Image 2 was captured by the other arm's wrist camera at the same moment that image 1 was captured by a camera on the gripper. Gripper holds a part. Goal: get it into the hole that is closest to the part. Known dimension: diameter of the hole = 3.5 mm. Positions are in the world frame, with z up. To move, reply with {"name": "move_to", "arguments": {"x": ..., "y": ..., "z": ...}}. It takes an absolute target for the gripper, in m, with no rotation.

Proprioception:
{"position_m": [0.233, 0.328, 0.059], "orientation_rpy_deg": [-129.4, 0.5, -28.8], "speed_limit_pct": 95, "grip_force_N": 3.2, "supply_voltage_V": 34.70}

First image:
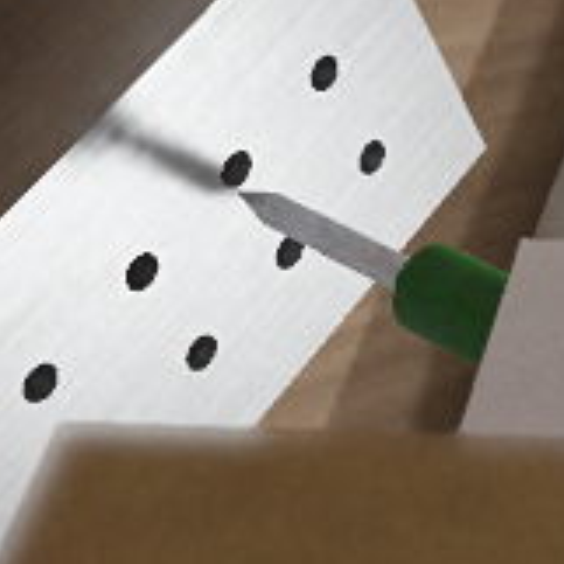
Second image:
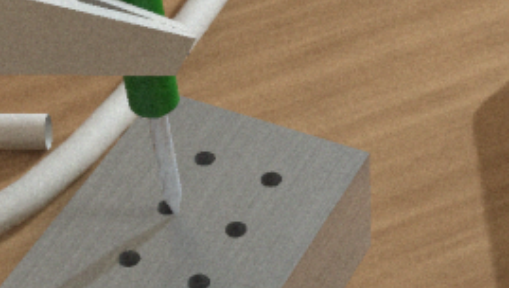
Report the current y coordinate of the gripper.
0.328 m

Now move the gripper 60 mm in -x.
{"name": "move_to", "arguments": {"x": 0.173, "y": 0.328, "z": 0.059}}

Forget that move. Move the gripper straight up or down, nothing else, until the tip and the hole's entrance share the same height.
{"name": "move_to", "arguments": {"x": 0.233, "y": 0.328, "z": 0.059}}
